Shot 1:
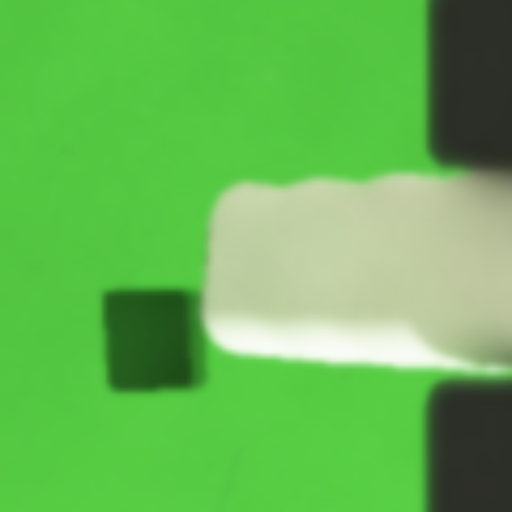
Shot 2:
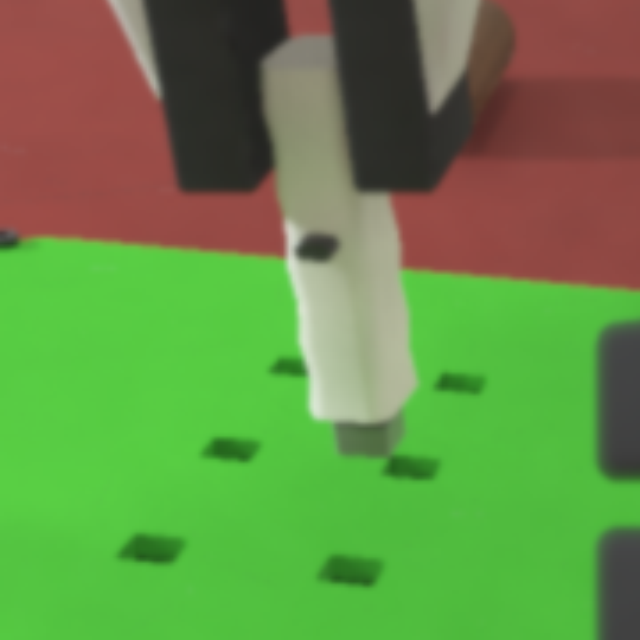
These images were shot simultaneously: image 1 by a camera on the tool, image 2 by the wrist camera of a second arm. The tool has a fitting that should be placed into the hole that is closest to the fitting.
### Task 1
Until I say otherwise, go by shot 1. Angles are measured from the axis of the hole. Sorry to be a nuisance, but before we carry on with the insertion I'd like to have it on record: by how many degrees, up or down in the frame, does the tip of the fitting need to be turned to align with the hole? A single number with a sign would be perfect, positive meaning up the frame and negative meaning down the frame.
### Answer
-6.4°

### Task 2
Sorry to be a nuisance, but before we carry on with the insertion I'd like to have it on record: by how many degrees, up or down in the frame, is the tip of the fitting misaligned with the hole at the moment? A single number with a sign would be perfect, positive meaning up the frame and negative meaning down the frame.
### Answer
+6.4°

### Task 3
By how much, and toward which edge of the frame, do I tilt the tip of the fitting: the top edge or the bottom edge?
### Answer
6.4° toward the bottom edge

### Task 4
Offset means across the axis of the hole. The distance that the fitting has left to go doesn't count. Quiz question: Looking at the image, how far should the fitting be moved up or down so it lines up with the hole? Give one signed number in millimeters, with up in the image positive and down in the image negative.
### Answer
-2.6 mm

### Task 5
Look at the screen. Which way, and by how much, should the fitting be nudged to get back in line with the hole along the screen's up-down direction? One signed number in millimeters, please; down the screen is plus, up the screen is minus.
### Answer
+2.6 mm

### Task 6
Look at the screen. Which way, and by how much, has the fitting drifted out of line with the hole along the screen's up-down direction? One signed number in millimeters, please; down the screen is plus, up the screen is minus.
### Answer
-2.6 mm

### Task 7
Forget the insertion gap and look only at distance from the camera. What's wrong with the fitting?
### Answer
Too far from the camera.

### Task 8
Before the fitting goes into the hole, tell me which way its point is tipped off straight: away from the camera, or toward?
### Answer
Toward

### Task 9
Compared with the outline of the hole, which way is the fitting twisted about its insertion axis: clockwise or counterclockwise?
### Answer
It's twisted clockwise.

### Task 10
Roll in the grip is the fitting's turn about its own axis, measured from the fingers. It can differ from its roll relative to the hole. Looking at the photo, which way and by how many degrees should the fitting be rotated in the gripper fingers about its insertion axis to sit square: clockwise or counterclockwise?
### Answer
counterclockwise, 5.6°

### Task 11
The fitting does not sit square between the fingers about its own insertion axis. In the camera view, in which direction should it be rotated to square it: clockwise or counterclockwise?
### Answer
Counterclockwise

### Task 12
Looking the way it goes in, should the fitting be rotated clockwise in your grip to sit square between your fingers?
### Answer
No
